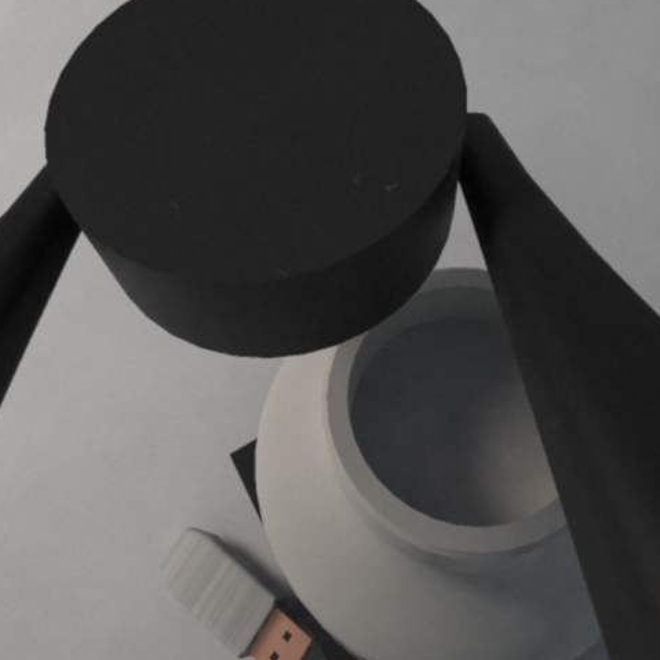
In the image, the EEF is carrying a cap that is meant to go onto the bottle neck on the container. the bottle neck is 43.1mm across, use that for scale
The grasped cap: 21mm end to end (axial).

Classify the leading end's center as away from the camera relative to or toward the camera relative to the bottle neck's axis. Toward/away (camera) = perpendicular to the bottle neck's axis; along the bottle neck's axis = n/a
away
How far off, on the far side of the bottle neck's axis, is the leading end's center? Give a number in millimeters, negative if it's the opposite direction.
22
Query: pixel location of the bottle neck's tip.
(468, 395)
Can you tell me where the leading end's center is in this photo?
(279, 191)
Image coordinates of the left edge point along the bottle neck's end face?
(326, 398)
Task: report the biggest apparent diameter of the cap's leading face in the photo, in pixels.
353
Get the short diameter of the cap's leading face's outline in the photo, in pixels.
291
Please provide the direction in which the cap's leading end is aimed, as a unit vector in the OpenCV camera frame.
[0.04, 0.56, 0.83]
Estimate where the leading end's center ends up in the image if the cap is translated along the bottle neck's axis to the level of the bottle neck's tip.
(295, 266)
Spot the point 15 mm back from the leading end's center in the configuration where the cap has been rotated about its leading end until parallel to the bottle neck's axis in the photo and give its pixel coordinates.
(264, 122)
